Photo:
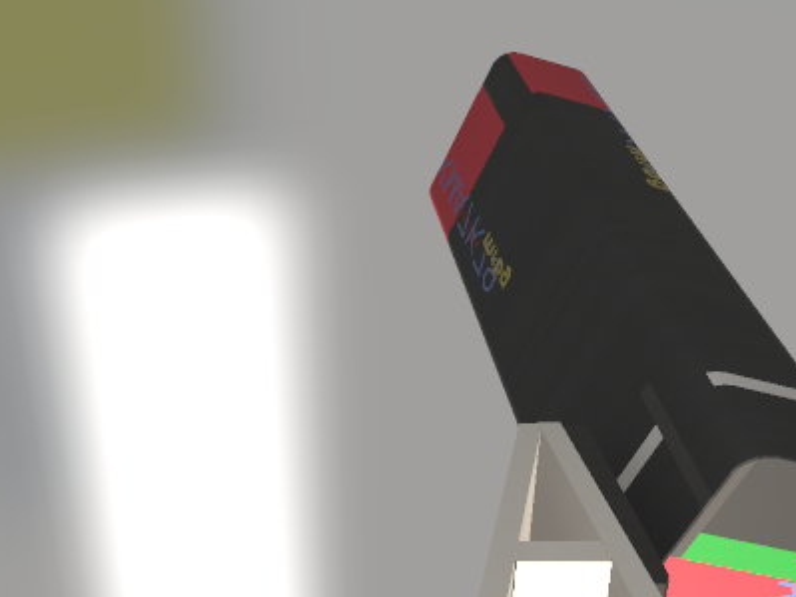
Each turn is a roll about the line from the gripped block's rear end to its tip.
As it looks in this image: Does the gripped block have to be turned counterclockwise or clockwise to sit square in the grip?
Counterclockwise
